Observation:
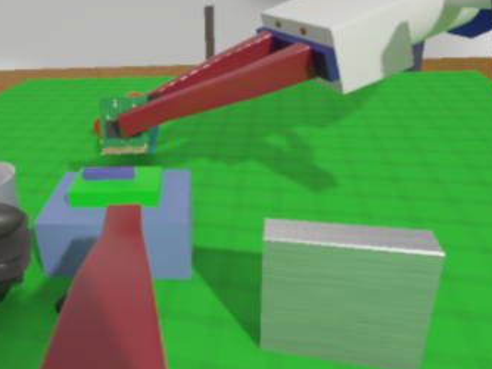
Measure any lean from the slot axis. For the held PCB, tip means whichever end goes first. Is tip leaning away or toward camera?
toward
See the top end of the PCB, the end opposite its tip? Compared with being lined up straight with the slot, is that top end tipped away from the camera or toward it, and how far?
Away from the camera, 23 degrees.
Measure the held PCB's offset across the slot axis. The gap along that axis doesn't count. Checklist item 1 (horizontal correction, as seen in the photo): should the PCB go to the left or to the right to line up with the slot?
Left
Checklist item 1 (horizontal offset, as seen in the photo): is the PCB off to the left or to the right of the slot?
Right
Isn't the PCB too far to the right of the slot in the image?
Yes
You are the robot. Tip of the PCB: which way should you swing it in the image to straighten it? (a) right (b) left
a
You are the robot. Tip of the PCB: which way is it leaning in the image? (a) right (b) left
b
